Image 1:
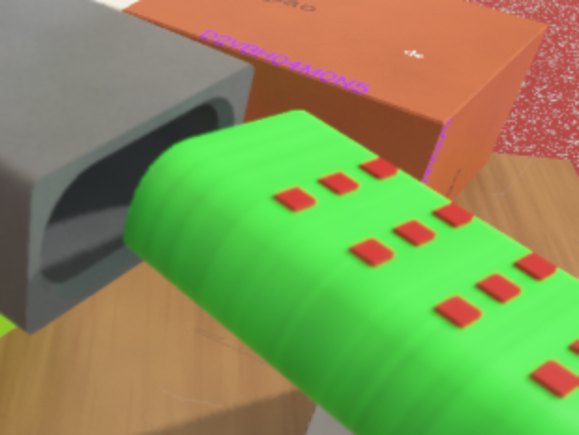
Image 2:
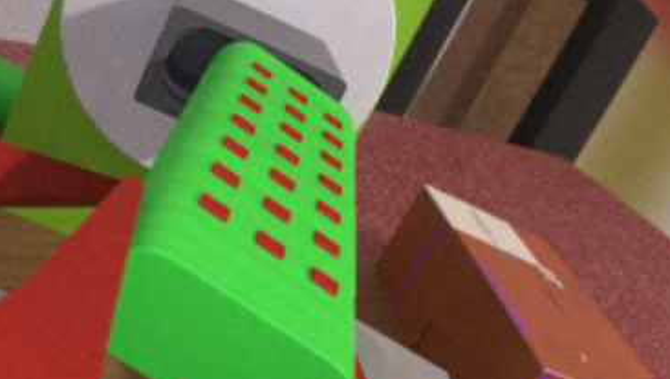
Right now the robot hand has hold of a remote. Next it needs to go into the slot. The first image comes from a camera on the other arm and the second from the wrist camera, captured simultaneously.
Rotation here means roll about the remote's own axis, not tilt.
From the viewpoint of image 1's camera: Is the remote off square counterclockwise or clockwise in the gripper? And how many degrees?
8° counterclockwise
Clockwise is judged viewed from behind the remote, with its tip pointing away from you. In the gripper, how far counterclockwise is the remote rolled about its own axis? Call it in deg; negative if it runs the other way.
8
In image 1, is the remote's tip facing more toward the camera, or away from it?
Away
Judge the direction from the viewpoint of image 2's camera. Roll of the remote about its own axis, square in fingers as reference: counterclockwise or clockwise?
Counterclockwise
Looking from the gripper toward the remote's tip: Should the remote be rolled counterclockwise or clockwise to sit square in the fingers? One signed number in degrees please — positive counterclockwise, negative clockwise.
-8
